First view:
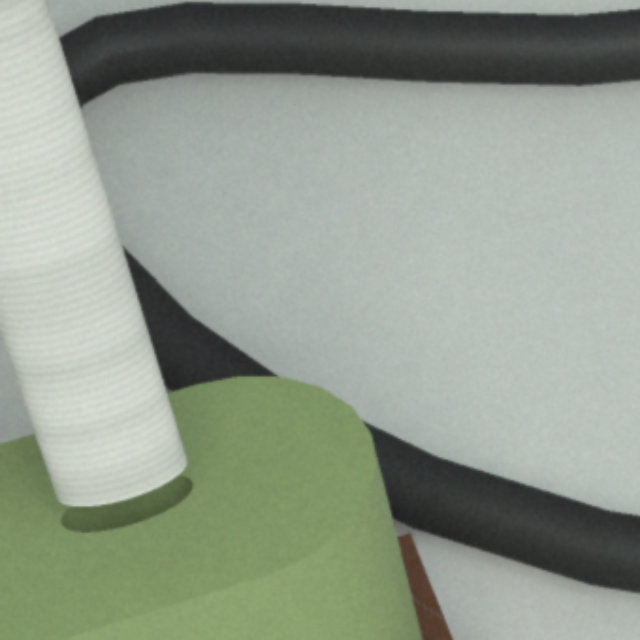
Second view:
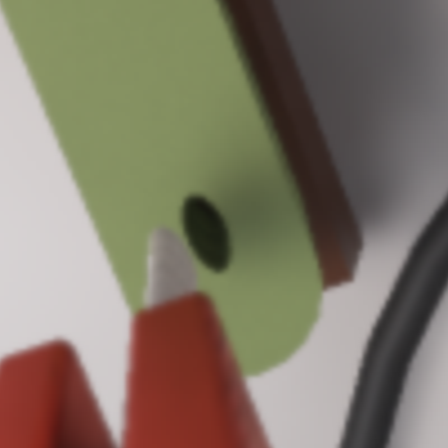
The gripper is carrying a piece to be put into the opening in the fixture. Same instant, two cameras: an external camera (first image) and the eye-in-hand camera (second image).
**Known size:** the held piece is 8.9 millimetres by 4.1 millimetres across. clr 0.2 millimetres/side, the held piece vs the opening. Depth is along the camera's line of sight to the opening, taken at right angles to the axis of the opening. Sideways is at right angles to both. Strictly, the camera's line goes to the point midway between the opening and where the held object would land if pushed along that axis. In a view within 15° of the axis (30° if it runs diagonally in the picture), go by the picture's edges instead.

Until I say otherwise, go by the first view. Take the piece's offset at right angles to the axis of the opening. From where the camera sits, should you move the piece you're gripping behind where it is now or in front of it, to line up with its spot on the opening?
Behind
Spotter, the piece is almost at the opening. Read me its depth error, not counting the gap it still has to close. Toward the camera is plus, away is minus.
+3.8 mm
